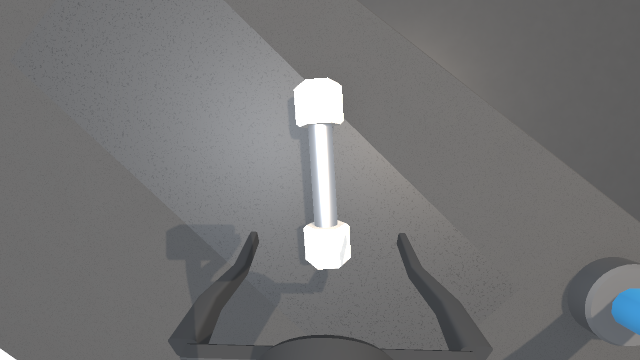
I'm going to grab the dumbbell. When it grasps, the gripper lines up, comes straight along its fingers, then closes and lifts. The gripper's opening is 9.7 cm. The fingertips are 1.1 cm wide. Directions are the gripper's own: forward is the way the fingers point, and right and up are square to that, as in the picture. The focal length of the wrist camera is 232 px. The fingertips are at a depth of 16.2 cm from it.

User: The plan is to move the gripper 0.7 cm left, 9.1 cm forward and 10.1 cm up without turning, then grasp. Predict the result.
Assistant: The fingers miss it, and close on air.
